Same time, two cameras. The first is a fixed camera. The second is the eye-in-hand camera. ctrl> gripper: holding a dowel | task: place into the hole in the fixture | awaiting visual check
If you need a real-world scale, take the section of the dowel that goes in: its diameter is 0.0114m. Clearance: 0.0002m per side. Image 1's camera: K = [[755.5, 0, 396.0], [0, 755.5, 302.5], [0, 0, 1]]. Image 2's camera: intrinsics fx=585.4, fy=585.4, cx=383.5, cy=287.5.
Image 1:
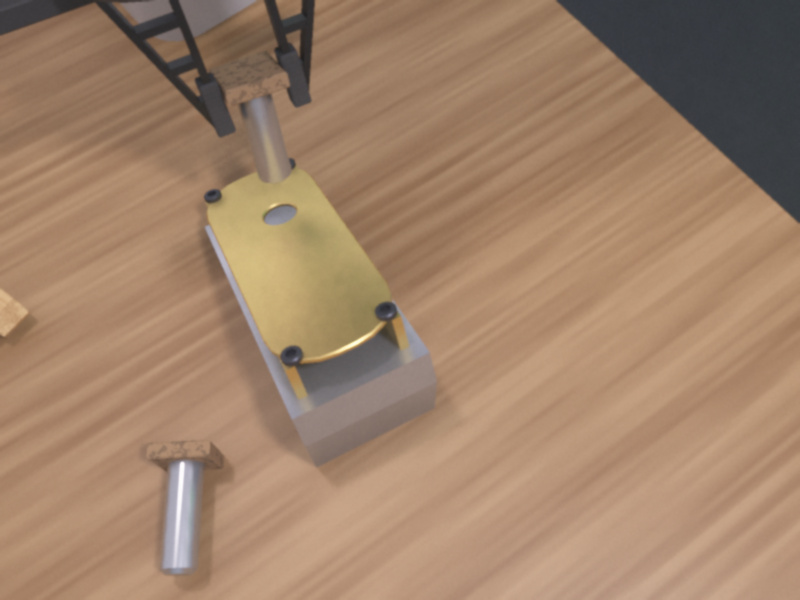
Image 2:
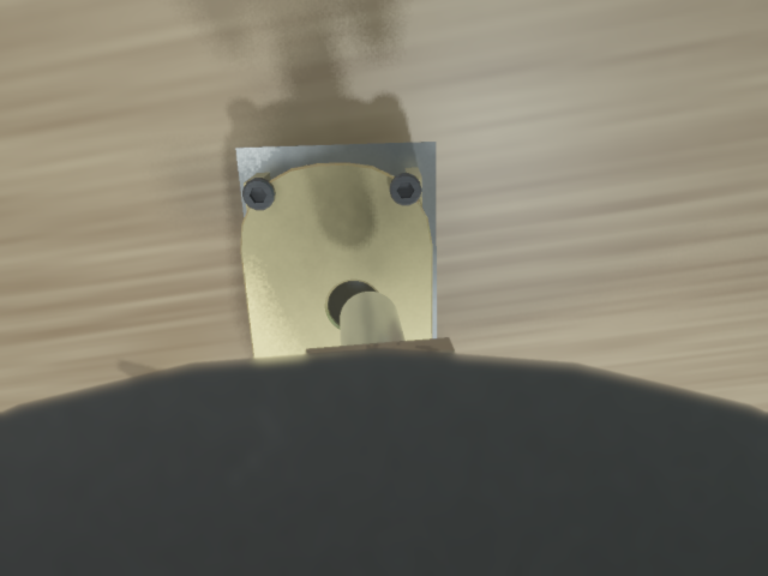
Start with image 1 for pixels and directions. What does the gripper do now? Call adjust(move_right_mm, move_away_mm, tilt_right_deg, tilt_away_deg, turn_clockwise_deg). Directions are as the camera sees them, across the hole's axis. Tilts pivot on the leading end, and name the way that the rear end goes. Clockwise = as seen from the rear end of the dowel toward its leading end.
adjust(-3.3, -3.1, -4, -1, 0)

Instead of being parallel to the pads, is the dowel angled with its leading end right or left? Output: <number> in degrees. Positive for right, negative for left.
-4.4

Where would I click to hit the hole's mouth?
[279, 213]

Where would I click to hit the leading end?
[276, 177]

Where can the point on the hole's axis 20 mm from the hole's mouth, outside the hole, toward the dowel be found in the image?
[261, 166]

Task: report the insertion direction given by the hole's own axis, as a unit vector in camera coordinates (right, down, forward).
[0.19, 0.69, 0.69]

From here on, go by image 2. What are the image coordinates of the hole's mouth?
[354, 306]

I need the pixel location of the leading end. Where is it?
[368, 316]

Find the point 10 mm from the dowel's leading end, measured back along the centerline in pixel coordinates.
[371, 336]

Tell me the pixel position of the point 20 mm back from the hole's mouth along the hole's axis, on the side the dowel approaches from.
[349, 346]

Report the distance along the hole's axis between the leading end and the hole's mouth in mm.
12.2 mm

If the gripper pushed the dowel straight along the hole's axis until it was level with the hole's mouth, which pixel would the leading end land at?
[370, 294]

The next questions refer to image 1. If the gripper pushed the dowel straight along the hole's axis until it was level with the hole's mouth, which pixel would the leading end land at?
[286, 205]
